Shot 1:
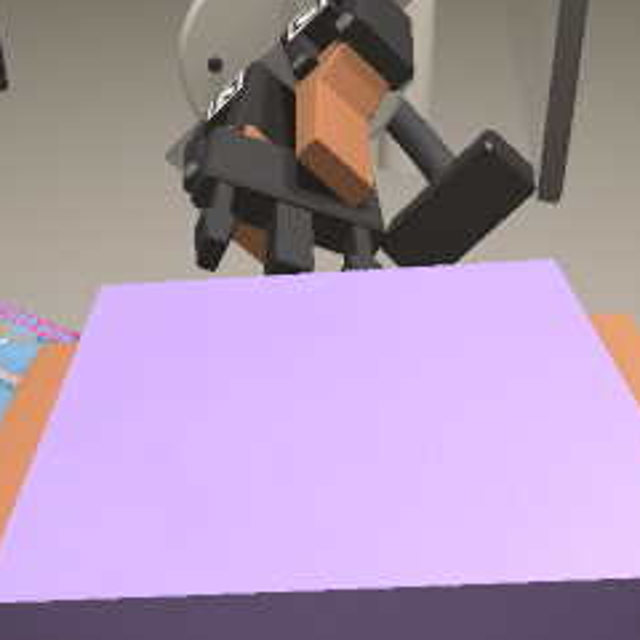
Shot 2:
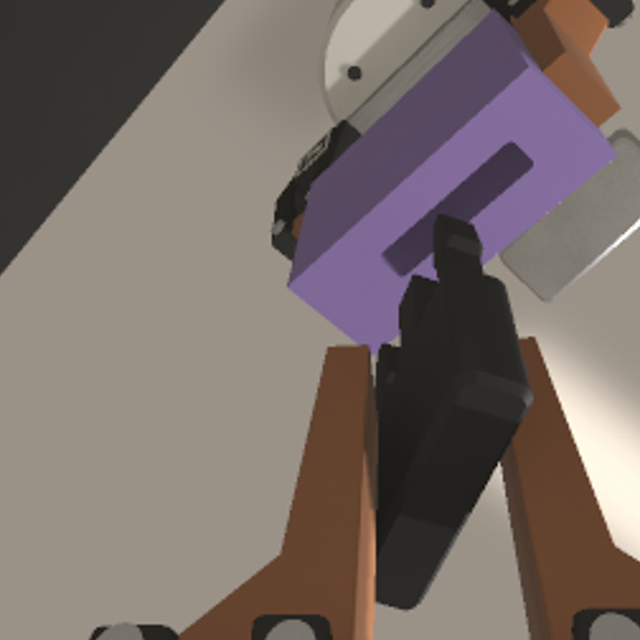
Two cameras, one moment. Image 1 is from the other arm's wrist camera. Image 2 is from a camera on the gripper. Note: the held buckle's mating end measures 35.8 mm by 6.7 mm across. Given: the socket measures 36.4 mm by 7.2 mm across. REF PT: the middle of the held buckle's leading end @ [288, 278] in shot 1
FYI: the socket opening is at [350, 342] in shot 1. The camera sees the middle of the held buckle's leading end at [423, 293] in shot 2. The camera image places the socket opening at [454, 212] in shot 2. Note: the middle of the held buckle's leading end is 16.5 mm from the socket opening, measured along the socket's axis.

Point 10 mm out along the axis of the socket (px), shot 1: [346, 300]
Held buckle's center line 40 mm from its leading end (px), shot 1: [289, 171]
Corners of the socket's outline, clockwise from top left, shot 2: [376, 257], [511, 139], [536, 163], [402, 278]
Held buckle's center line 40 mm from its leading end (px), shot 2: [436, 491]
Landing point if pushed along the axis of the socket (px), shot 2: [420, 242]
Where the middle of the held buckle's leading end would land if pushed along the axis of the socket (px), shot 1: [288, 344]

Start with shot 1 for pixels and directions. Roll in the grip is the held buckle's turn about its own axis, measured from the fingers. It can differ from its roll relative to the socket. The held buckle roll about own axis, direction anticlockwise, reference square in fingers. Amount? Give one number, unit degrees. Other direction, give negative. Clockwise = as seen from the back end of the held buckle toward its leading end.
-24

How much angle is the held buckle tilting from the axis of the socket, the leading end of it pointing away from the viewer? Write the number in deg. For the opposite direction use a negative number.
0

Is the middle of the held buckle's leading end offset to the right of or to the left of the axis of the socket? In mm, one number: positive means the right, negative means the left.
-9.6

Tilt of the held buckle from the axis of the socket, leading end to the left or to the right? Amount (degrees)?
0 deg

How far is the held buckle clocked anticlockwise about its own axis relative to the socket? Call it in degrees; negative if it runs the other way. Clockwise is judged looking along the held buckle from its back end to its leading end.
25

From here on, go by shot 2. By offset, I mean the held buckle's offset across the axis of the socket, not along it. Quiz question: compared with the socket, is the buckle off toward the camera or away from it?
Away from it
